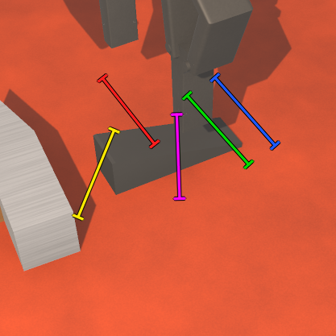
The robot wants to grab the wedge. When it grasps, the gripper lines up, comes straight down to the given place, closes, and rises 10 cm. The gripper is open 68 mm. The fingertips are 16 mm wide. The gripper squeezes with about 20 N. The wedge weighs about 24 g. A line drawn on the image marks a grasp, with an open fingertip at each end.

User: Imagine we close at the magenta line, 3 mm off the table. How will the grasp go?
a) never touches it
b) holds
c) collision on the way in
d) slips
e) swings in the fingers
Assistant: b
